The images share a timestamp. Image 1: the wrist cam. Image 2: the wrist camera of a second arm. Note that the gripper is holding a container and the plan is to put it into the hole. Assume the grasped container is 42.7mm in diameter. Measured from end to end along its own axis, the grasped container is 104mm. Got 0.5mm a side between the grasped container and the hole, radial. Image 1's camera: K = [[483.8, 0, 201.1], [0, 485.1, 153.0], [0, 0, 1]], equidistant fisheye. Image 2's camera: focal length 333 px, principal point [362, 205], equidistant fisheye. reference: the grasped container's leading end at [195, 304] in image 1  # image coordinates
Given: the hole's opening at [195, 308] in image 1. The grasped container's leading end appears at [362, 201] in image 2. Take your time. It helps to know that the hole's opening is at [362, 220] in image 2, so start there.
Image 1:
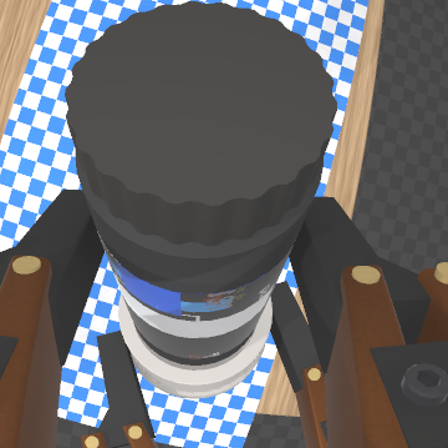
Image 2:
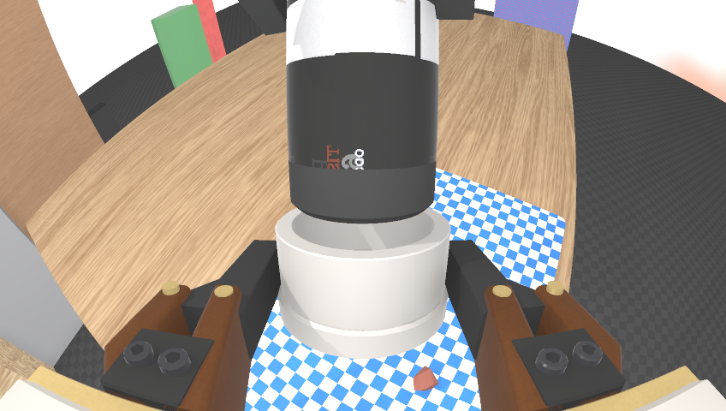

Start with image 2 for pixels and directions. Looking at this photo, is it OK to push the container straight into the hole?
Yes. It's lined up and straight, so slide it straight in.
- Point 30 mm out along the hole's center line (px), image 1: [196, 278]
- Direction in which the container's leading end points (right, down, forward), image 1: [-0.02, 0.58, 0.82]
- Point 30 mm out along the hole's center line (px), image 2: [362, 121]
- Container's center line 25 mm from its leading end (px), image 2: [362, 117]
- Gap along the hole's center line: 6.1 mm
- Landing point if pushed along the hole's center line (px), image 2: [362, 220]
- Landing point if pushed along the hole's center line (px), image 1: [195, 309]
